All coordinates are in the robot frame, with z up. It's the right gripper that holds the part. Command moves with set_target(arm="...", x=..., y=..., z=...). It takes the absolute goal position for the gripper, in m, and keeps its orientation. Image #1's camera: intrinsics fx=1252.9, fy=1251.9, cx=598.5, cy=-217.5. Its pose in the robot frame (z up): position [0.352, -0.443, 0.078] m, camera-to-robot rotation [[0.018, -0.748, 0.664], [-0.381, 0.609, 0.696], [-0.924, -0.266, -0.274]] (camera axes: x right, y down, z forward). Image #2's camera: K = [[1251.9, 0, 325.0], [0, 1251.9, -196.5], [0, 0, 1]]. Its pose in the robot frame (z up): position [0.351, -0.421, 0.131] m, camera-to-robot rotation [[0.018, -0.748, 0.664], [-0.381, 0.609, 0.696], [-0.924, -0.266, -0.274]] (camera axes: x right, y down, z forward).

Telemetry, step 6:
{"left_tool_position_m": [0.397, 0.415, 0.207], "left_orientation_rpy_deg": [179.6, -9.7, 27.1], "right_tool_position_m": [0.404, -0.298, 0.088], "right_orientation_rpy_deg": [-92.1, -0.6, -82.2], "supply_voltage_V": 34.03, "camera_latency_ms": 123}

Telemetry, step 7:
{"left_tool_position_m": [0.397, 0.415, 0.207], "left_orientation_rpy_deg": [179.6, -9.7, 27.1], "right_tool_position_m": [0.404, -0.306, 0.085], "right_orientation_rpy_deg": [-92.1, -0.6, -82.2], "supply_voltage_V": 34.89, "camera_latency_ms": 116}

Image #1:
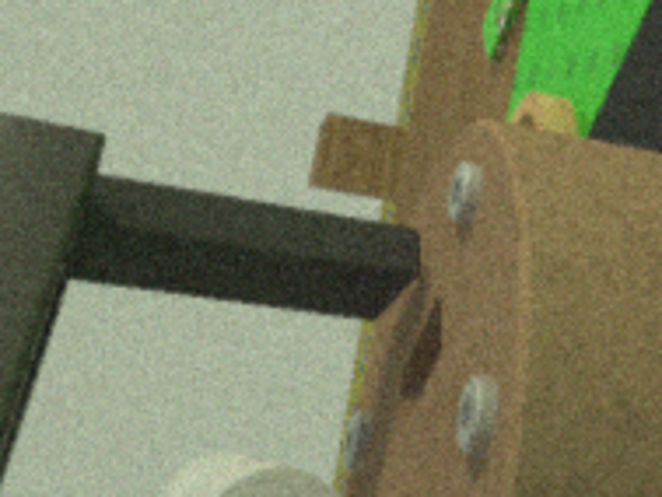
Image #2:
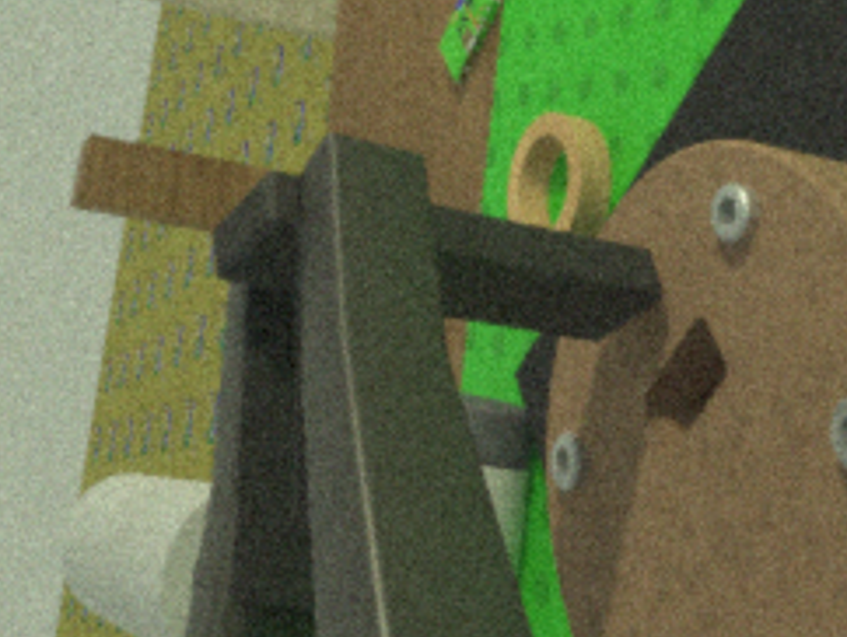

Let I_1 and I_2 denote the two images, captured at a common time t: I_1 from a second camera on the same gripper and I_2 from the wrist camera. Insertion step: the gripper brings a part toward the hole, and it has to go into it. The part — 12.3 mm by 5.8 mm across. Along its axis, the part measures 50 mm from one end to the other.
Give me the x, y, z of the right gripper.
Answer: [0.404, -0.306, 0.085]
